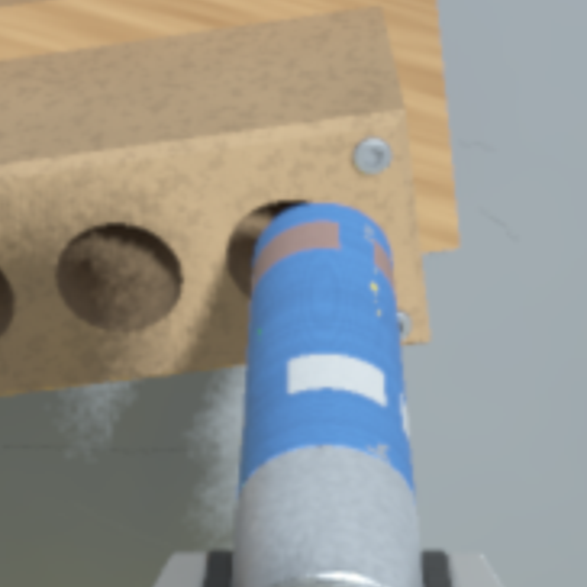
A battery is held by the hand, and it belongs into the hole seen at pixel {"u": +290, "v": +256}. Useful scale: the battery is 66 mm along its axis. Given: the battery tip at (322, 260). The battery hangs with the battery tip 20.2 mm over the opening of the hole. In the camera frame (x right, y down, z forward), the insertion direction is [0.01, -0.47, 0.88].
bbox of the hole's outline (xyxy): [225, 199, 354, 310]
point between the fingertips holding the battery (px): (326, 570)
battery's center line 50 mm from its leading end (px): (326, 531)
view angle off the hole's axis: 30.6 deg
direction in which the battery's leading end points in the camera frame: [0.04, -0.50, 0.87]
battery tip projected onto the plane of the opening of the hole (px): (316, 189)
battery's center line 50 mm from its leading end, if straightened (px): (344, 517)

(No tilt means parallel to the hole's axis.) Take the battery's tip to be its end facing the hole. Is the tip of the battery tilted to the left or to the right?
The tip is tilted to the right.

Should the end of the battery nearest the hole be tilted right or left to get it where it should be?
left

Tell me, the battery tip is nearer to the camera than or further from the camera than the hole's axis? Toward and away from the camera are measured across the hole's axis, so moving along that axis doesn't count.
nearer

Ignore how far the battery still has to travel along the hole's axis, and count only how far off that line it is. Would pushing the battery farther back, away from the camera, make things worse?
No

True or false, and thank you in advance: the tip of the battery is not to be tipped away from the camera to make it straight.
False

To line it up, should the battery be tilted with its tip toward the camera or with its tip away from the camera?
Tilt it 1.9° with its tip away from the camera.
